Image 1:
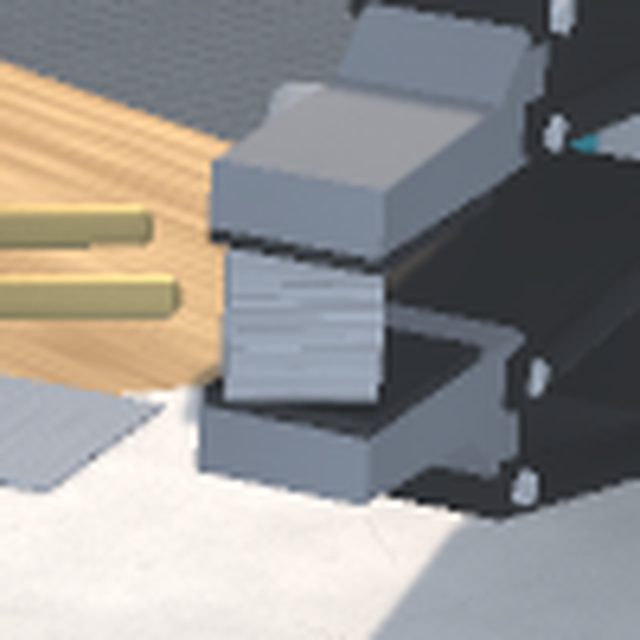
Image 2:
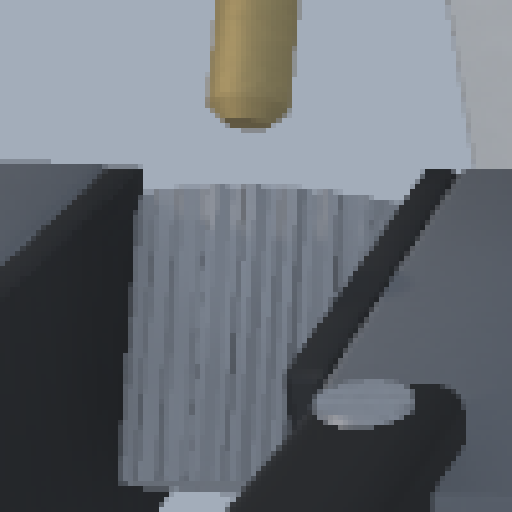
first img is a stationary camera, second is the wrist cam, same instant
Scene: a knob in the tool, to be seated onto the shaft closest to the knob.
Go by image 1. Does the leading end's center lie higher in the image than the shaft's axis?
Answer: No
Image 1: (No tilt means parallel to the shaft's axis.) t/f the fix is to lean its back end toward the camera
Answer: false
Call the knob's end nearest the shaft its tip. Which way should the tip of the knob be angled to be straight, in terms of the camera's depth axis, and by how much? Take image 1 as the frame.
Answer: Toward the camera, 4.5°
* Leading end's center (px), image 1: (226, 321)
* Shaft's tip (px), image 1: (179, 296)
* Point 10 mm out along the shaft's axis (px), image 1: (262, 295)
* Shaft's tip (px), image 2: (246, 124)
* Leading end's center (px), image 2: (289, 210)
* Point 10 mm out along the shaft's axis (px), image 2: (232, 272)
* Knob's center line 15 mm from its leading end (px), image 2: (274, 440)
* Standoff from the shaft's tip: 6 mm
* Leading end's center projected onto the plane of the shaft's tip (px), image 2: (296, 124)
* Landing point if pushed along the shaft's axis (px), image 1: (178, 322)
